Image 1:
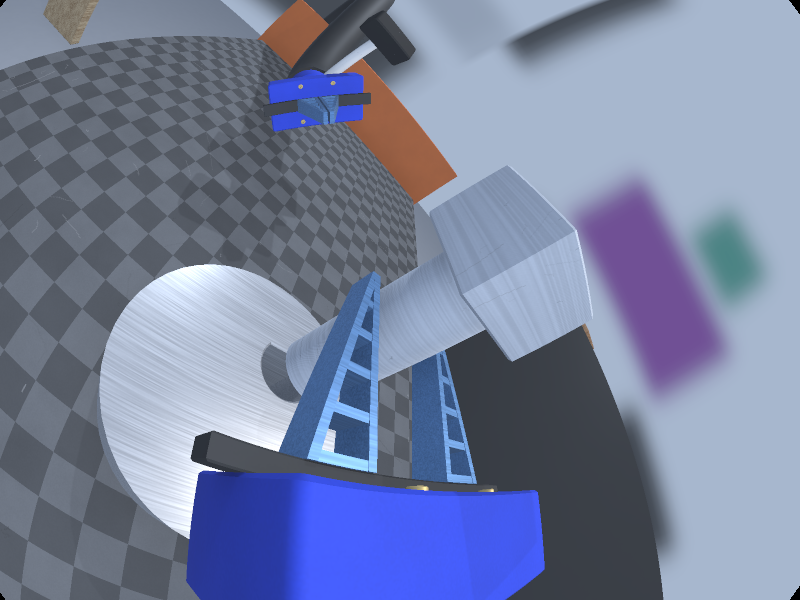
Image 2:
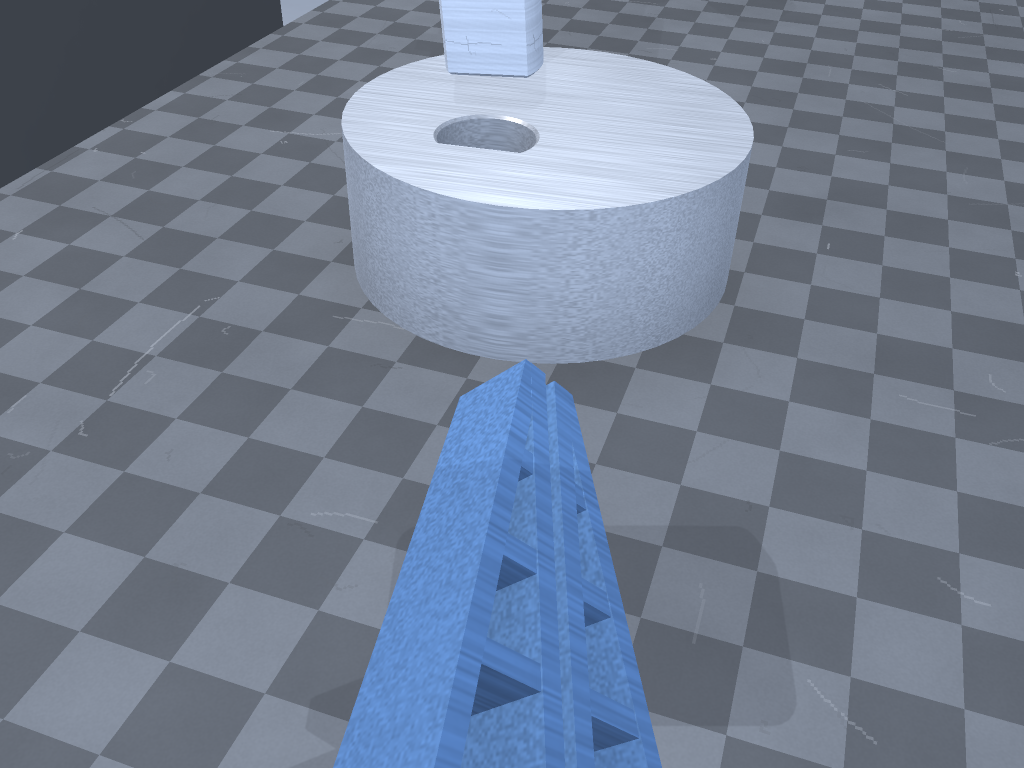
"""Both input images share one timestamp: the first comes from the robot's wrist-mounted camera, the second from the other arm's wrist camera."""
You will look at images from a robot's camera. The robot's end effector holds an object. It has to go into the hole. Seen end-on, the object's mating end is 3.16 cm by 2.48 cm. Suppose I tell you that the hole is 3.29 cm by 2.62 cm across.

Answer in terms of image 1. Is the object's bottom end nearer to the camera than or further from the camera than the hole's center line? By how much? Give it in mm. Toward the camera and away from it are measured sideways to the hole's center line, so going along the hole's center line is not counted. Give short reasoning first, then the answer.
Image 1: leading end at [310, 372], hole at [289, 370]
Image 2: leading end at [494, 66], hole at [486, 135]
Let g be the gap along the axis, d the offset away from image 1's camera, and s the offset downward in image 1
s ≈ 5.5 mm
In image 1 it looks 8.4 mm out along the axis: 0.65 g + 0.76 d - 0.02 s = 8.4
In image 2 it looks 21.5 mm out along the axis: 0.92 g - 0.2 d + 0.34 s = 21.5
Solving: g = 20.0 mm, d = -5.9 mm
=> nearer, 5.9 mm
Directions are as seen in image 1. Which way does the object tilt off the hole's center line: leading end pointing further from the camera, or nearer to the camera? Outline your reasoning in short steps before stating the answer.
Leading end at [310, 372]
50 mm back along its center line: [400, 325]
If it were straight, that would be at [396, 328]
The difference has a component of 5.8 px further from the camera
At about 1.22 px/mm, that's 5.8 / 1.22 = 4.8 mm
Its back end leans asin(4.8 / 50) = 6° that way, so its leading end points nearer to the camera
=> nearer
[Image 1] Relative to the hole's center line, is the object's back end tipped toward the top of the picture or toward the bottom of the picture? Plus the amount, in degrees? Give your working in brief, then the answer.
Leading end at [310, 372]
50 mm back along its center line: [400, 325]
If it were straight, that would be at [396, 328]
The difference has a component of 1.3 px toward the top of the picture
At about 2.66 px/mm, that's 1.3 / 2.66 = 0.5 mm
Its back end leans asin(0.5 / 50) = 1° that way, so its leading end points toward the bottom of the picture
=> up, 1 degree
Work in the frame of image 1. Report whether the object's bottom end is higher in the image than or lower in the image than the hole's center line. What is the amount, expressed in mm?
lower, 5.5 mm
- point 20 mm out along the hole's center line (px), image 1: [313, 357]
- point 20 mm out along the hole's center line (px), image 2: [487, 74]
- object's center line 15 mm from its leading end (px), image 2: [491, 19]
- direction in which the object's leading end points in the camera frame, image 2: [0.05, 0.75, 0.66]
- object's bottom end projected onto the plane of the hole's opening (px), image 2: [494, 125]
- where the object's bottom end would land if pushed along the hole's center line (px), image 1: [286, 384]
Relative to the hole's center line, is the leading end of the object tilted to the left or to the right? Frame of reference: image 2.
right
